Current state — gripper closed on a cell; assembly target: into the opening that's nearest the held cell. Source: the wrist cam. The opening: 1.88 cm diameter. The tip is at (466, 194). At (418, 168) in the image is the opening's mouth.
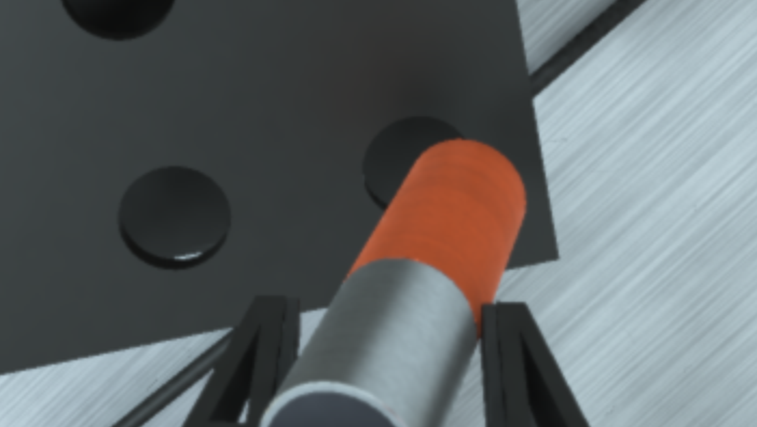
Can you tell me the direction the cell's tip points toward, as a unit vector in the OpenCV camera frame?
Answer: [0.28, -0.21, 0.94]

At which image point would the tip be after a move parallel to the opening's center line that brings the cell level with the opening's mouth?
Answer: (451, 147)

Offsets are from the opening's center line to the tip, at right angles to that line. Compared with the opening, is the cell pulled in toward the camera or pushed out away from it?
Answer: Pulled in

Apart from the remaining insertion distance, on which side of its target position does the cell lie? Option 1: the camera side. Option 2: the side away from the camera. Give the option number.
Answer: 1

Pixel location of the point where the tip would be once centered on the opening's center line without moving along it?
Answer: (430, 217)

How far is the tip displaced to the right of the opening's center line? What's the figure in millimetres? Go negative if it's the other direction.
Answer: 6.3

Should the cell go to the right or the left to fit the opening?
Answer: It should go to the left.

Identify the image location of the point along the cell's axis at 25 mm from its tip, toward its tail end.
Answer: (428, 275)

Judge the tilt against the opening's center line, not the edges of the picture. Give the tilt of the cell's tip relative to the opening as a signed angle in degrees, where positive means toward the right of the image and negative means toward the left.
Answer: +19°

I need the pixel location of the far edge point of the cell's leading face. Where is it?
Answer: (480, 249)
